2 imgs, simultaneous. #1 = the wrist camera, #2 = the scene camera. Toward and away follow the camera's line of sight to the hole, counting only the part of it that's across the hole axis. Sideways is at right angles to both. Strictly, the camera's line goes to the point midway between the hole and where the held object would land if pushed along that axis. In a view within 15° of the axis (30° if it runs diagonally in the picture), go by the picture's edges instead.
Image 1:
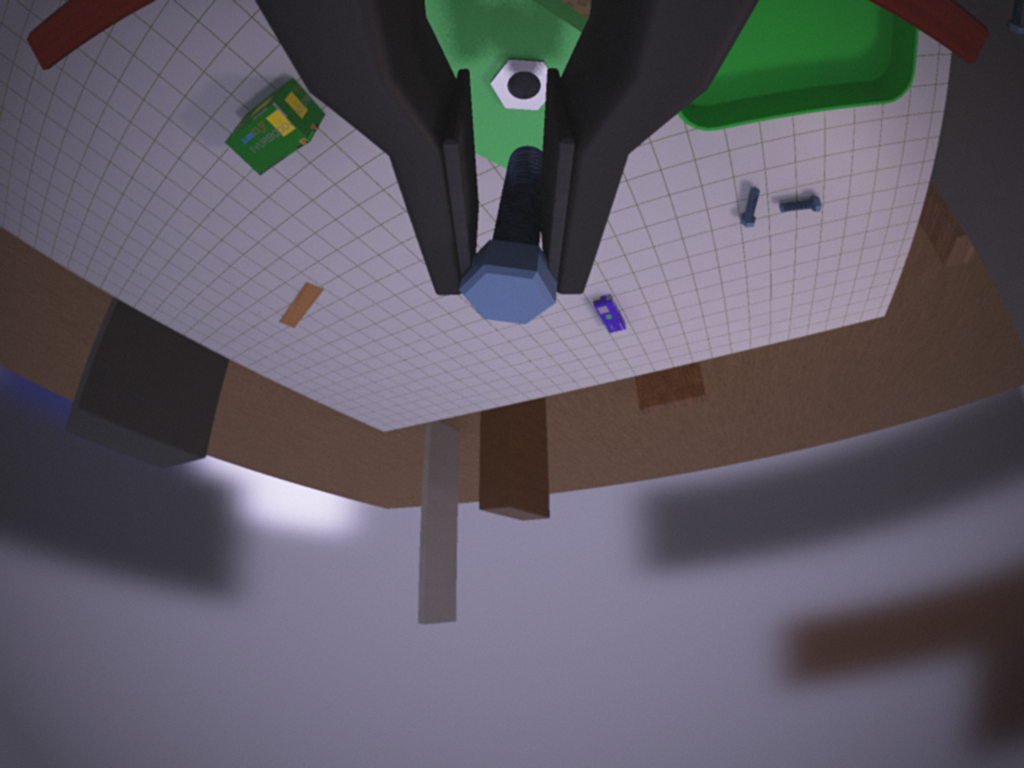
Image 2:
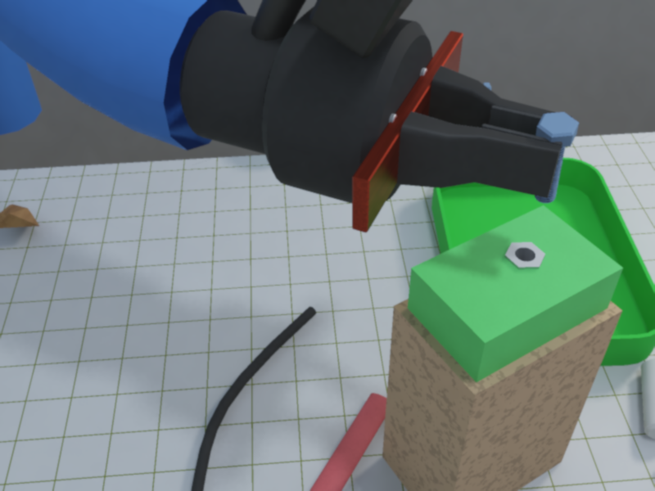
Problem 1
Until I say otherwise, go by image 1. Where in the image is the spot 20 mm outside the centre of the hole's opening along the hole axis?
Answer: (526, 123)

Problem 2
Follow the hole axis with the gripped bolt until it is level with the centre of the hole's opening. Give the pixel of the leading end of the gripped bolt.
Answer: (524, 92)

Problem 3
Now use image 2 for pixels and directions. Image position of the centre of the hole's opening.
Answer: (525, 254)

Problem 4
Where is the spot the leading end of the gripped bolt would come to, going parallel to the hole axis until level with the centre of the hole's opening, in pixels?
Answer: (529, 255)

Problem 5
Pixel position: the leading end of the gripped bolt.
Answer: (544, 196)

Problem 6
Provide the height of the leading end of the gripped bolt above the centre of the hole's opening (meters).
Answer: 0.0320 m

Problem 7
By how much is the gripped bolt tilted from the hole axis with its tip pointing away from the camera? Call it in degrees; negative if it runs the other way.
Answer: 6.7

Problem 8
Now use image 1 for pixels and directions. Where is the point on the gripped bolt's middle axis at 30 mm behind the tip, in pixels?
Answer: (511, 266)

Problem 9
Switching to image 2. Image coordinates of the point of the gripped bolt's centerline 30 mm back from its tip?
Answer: (555, 137)

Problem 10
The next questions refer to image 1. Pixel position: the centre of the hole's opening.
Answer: (524, 85)

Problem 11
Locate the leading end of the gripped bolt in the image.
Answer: (528, 160)

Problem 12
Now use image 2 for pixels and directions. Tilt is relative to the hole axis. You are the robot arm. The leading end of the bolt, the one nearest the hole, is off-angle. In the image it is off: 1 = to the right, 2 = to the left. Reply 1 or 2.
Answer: 1

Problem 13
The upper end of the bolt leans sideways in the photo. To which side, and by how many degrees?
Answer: Left, 2.5°

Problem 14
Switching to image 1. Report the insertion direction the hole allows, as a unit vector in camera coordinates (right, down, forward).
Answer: [-0.01, -0.90, 0.43]

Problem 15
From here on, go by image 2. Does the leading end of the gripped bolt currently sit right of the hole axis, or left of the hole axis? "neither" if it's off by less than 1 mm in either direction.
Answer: Right

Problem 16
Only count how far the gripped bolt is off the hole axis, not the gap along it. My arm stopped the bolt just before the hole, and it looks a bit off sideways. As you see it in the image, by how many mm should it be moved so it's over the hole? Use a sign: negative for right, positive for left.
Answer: +2.0 mm

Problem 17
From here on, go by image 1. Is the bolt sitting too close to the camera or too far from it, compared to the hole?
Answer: Too far

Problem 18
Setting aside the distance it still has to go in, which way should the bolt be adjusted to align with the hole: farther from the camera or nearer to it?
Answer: Nearer

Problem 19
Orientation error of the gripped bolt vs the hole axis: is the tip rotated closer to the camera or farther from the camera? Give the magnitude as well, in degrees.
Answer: Farther, 2.6°

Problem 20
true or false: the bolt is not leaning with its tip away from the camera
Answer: false
